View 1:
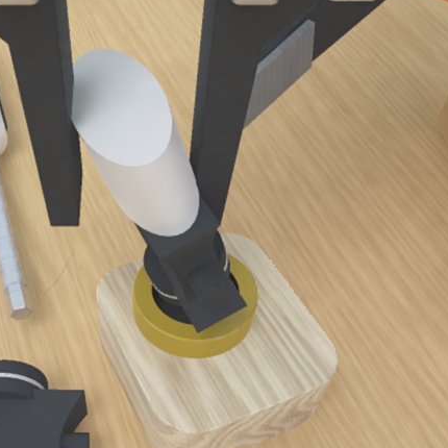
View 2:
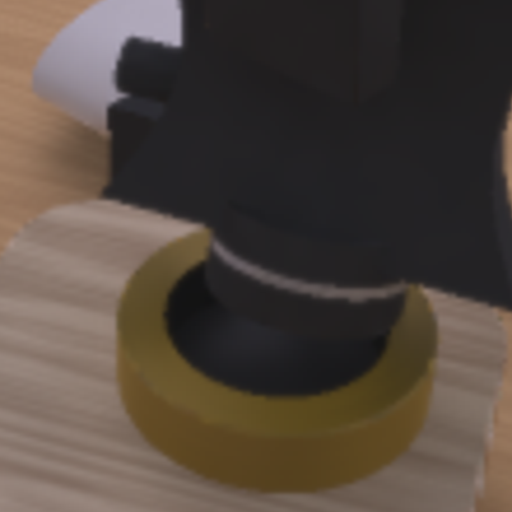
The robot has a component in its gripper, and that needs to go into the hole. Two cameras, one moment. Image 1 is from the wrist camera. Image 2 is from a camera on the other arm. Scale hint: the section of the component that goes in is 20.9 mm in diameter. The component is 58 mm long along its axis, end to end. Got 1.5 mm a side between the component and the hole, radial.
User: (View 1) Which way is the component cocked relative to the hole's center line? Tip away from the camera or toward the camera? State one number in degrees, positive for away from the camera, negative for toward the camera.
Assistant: 8

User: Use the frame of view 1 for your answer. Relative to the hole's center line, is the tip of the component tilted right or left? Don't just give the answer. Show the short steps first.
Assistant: Tip at [192, 274]
50 mm back along its center line: [129, 134]
If it were straight, that would be at [212, 106]
The difference has a component of 78.4 px left
At about 5.04 px/mm, that's 78.4 / 5.04 = 15.6 mm
Its upper end leans asin(15.6 / 50) = 18° that way, so its tip points right
Answer: right

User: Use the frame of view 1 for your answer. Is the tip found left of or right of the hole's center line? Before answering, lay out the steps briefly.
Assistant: Tip at [192, 274], hole at [195, 289]
Gap along the axis ≈ 3.5 mm
Pushed straight in, it lands at [191, 283]
Its miss has a component of 4.8 px left
Scale that way ≈ 3.7 px/mm
Offset = 4.8 / 3.7 = 1.3 mm
Answer: left
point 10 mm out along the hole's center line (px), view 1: [198, 264]
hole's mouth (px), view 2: [276, 317]
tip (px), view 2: [301, 297]
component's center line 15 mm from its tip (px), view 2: [329, 161]
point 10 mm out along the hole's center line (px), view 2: [281, 243]
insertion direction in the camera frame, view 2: [0.01, 0.83, 0.55]
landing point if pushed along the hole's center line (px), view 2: [299, 322]

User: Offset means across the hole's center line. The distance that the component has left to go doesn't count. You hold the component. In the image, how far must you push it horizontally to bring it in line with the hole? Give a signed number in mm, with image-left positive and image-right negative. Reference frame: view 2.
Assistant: +2.4 mm

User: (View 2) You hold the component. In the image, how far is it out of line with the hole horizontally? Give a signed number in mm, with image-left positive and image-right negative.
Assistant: -2.4 mm

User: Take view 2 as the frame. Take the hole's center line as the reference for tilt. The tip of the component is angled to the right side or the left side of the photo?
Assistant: It is angled to the left side.

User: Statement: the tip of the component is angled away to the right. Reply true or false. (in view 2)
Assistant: false
